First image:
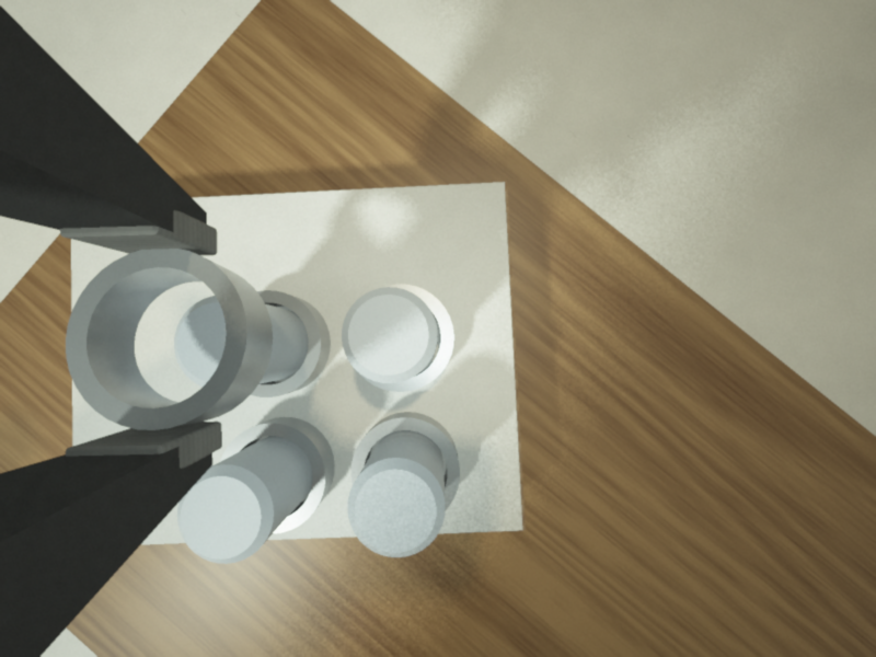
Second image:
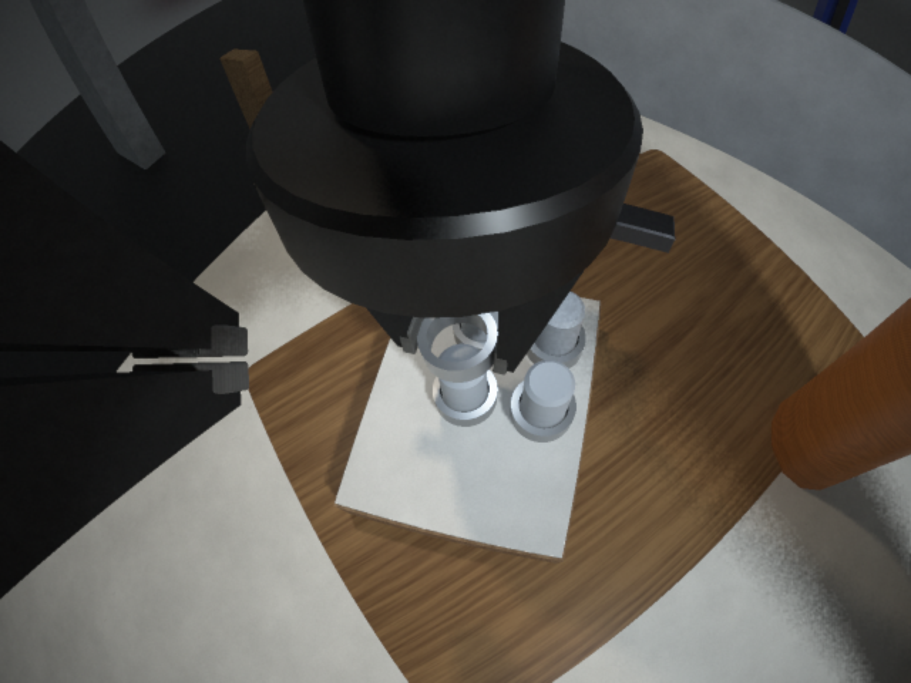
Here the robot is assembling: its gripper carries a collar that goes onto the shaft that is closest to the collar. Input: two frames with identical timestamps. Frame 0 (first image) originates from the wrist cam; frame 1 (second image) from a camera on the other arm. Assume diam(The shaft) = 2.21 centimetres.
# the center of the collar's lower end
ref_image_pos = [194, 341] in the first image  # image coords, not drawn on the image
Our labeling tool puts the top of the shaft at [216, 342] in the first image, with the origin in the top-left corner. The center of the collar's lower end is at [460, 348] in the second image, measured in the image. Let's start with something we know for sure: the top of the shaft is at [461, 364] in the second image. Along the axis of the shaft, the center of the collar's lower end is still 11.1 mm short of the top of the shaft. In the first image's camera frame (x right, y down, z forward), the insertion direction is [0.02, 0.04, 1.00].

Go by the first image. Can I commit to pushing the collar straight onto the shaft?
Not yet. Swing the collar's tail end 4 degrees toward the bottom of the picture, pivoting on its leading end. Shift the collar 1.8 mm further from the camera. Then guide it straight on.
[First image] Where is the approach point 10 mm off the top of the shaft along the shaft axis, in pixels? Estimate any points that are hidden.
[189, 341]
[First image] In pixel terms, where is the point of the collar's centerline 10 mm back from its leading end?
[159, 337]
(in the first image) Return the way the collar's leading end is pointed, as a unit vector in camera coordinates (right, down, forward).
[0.02, 0.10, 0.99]
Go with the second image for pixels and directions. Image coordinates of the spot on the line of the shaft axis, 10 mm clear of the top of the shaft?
[459, 353]
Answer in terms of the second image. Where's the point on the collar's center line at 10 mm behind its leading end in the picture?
[457, 335]
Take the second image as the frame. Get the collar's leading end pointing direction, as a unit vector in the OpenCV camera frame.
[0.12, 0.48, 0.87]
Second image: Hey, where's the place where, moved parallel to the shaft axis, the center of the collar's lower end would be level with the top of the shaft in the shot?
[462, 360]
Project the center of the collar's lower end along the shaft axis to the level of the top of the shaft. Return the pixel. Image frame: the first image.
[224, 342]
